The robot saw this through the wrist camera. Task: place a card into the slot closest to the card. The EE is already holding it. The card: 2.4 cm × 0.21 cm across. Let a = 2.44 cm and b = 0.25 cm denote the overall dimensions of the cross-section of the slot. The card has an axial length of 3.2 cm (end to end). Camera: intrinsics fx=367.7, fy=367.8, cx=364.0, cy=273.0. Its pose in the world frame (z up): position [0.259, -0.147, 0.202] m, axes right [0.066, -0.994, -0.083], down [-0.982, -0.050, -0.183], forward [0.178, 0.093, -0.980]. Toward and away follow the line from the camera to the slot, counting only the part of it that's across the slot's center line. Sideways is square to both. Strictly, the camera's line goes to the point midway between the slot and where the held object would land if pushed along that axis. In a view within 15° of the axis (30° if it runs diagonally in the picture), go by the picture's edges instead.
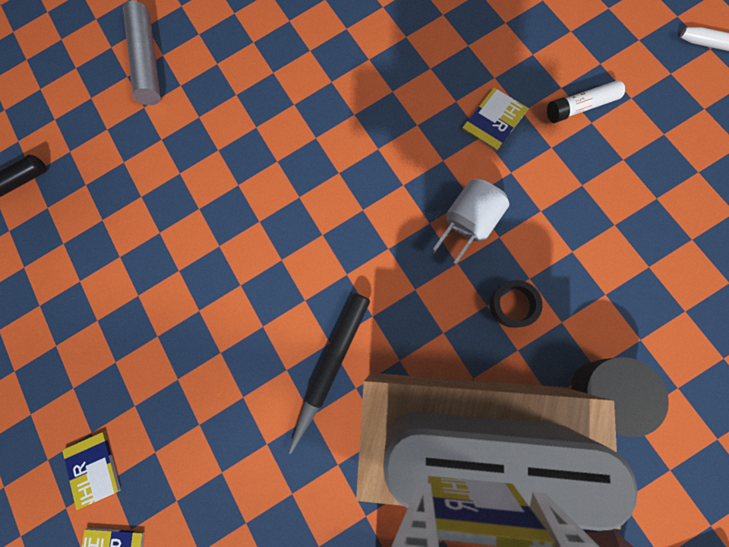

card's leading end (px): [469, 483]
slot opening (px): [464, 465]
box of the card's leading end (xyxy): [427, 475, 512, 491]
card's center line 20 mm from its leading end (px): [482, 514]
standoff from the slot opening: 9.1 mm
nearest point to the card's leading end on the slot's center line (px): [470, 475]
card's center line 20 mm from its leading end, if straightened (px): [486, 514]
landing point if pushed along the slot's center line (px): [463, 472]
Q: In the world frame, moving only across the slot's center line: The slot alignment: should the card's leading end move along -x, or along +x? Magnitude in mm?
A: 2.1 mm +x
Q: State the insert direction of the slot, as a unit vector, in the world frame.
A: [0.00, 0.00, -1.00]
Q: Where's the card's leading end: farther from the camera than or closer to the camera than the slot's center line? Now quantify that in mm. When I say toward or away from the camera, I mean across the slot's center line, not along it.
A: 1.7 mm farther
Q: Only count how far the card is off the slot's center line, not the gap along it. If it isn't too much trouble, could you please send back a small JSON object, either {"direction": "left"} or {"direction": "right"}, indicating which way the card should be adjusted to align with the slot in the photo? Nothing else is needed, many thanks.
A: {"direction": "right"}
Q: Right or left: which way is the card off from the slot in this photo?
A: It's off to the left.
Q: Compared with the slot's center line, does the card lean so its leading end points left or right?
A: right
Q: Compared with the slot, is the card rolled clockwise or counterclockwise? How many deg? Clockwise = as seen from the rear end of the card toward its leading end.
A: 1° counterclockwise
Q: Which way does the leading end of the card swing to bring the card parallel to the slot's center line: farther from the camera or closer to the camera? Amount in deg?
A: 1° closer
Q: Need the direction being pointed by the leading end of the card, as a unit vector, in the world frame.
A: [0.00, -0.04, -1.00]
